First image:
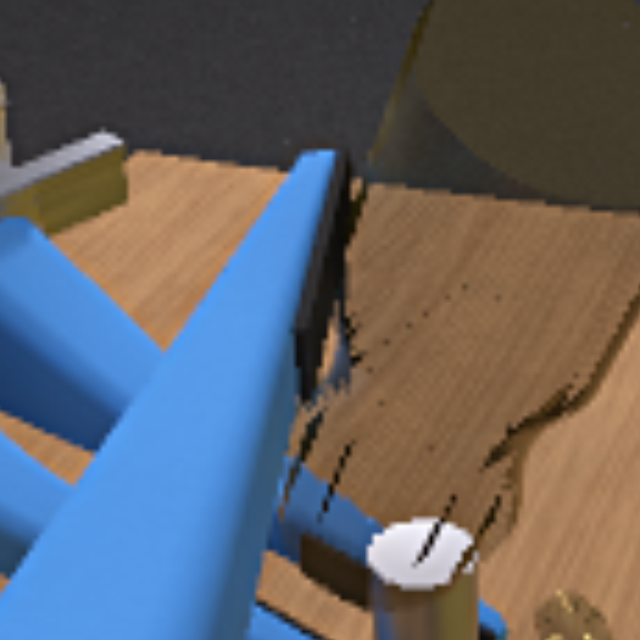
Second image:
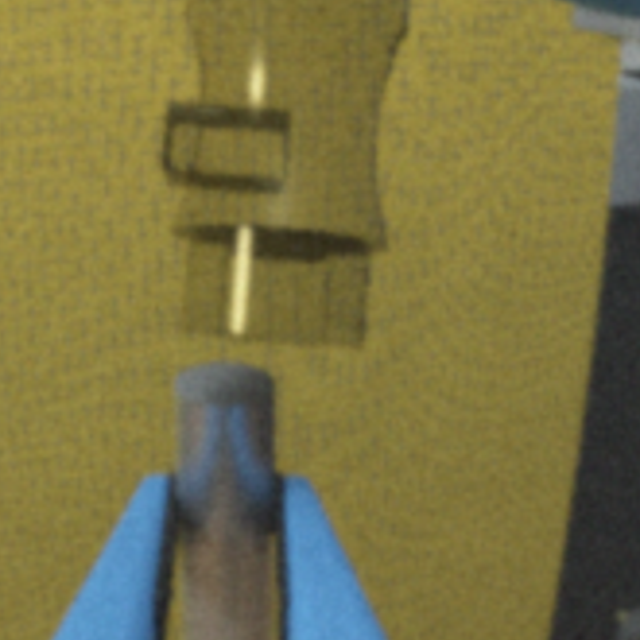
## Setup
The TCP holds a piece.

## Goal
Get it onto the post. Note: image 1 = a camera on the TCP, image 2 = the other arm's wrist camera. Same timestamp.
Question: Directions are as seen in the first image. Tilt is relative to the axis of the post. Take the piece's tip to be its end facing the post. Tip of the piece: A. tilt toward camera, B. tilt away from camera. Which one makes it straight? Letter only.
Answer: A

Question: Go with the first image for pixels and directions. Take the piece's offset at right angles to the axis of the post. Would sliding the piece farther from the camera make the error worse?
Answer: No

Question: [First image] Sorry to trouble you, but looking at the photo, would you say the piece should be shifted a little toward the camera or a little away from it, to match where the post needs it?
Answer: away

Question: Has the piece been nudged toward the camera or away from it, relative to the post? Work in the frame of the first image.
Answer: Toward it

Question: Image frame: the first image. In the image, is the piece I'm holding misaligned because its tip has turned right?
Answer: No

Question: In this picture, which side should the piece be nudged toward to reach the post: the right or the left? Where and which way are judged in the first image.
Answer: It should be nudged toward the right.
